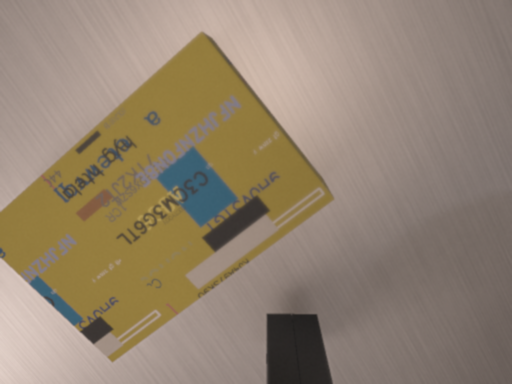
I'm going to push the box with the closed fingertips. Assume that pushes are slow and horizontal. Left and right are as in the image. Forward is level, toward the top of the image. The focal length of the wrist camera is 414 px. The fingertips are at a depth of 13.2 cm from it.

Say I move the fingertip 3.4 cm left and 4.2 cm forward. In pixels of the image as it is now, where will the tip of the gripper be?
(178, 212)

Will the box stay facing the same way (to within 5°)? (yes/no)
yes
